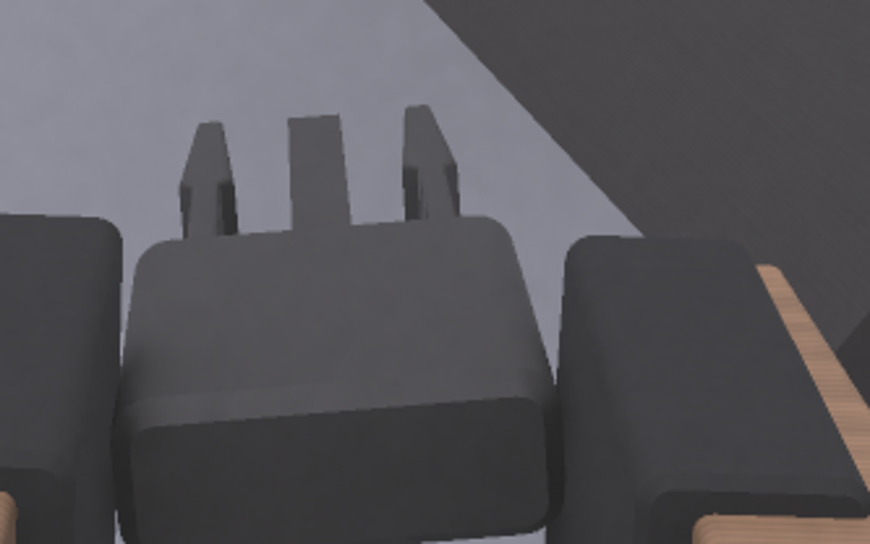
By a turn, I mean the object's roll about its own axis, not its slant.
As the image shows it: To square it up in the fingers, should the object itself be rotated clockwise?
yes
